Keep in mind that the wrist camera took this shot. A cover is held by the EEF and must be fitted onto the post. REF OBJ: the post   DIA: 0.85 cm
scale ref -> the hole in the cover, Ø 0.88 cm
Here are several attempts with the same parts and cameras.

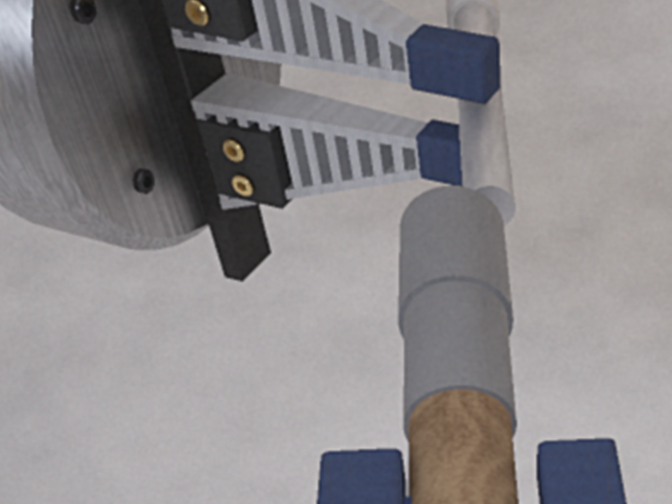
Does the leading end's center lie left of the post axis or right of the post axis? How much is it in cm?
0.63 cm left
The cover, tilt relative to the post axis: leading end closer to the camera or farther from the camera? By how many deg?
0°

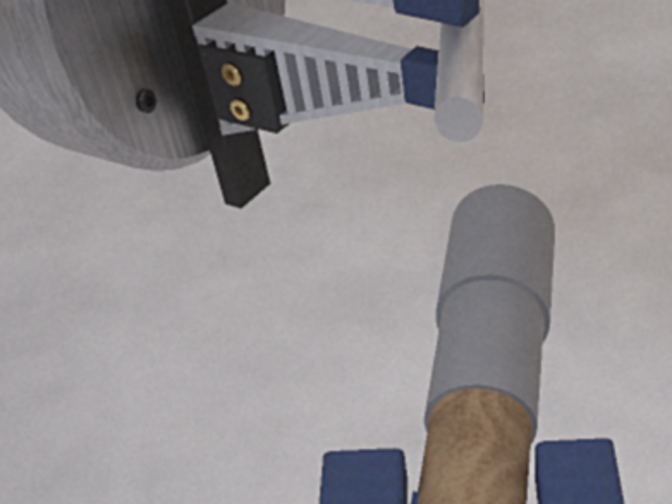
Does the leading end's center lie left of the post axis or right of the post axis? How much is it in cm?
0.76 cm right
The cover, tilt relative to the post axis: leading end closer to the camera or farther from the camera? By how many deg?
0°

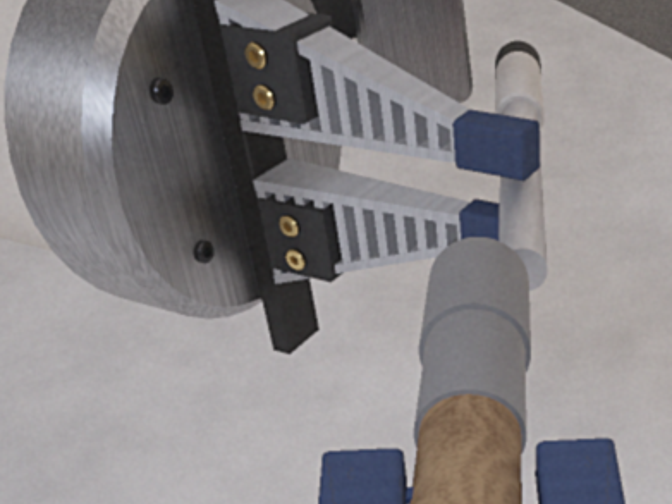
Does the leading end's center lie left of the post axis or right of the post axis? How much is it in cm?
0.75 cm left
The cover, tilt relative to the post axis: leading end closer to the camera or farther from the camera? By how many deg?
3° farther

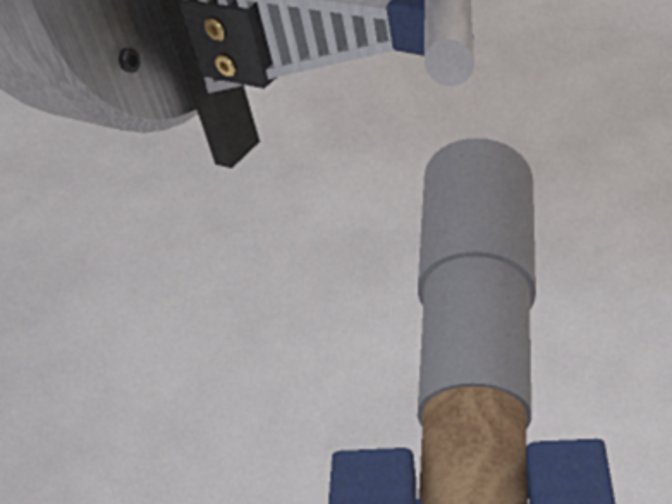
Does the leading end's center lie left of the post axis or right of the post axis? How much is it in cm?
0.41 cm right
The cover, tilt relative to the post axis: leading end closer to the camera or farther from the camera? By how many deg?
8° closer

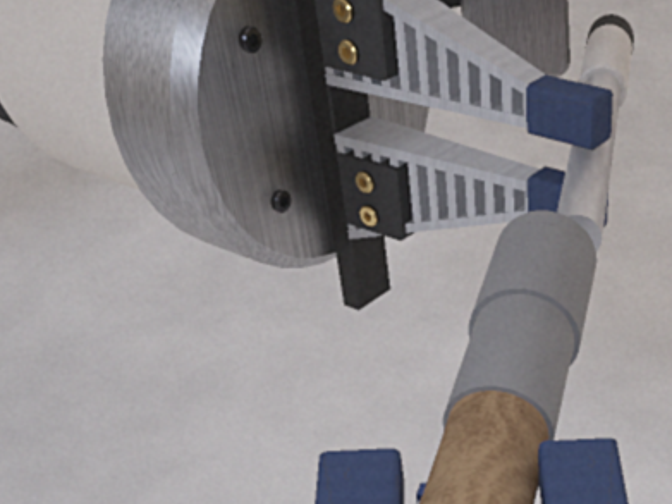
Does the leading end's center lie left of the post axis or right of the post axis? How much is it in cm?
0.45 cm left
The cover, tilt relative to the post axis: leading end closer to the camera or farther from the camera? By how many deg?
2° closer

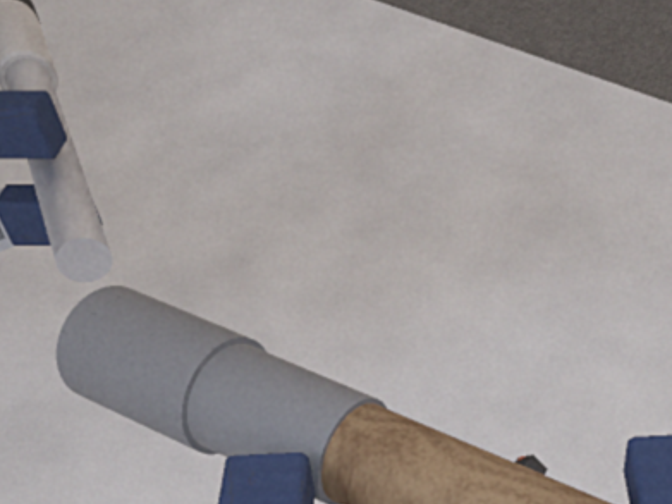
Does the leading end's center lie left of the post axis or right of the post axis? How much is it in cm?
0.05 cm left

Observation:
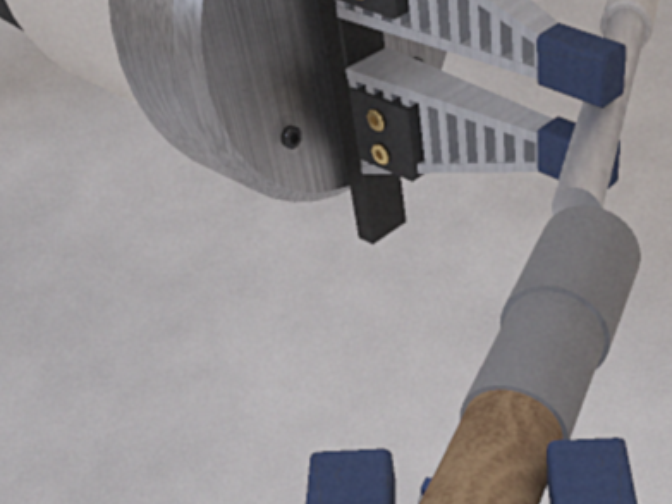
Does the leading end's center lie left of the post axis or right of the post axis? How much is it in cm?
0.40 cm right
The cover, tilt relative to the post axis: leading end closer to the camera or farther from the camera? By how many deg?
2° farther
